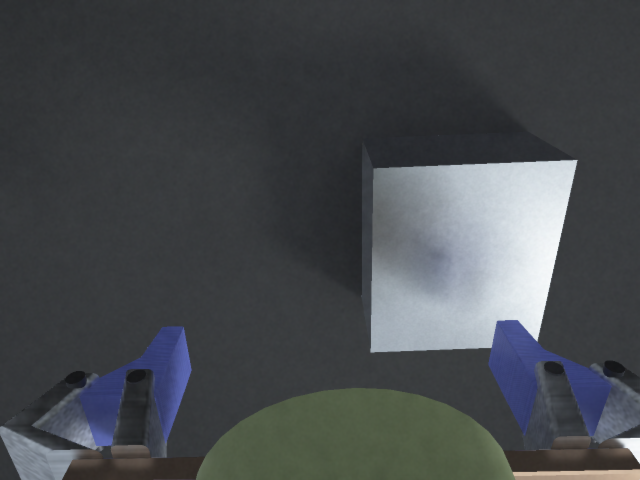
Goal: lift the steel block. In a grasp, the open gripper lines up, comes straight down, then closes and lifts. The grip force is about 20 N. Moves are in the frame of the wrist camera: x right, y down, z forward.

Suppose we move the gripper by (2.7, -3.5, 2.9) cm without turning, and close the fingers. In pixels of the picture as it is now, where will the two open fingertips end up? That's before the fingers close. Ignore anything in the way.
(284, 235) and (536, 230)

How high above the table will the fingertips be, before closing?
0.9 cm

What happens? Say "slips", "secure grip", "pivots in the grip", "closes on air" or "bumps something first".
secure grip

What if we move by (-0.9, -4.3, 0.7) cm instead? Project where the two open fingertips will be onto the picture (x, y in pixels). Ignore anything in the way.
(165, 209) and (456, 203)

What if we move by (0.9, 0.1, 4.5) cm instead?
(241, 325) and (471, 320)
